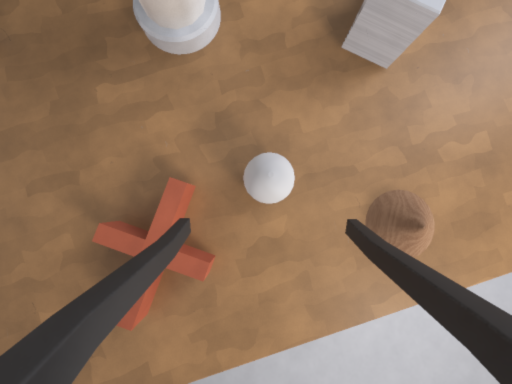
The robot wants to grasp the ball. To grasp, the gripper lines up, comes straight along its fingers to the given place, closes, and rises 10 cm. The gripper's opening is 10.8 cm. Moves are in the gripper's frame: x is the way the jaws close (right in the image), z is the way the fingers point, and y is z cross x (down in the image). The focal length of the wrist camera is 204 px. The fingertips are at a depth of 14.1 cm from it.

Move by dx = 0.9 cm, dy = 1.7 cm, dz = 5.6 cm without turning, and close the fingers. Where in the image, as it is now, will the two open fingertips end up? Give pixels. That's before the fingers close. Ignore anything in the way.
(218, 216) and (328, 217)

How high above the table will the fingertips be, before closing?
1.8 cm

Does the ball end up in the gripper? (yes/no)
no

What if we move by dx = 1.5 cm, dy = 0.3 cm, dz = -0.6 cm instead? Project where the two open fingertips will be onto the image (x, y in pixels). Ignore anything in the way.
(211, 233) and (372, 234)

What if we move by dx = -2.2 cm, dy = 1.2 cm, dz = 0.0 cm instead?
(161, 240) and (313, 241)

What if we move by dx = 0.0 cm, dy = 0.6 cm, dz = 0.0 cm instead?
(191, 233) and (344, 234)

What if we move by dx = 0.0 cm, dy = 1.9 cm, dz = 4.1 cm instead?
(205, 224) and (323, 225)
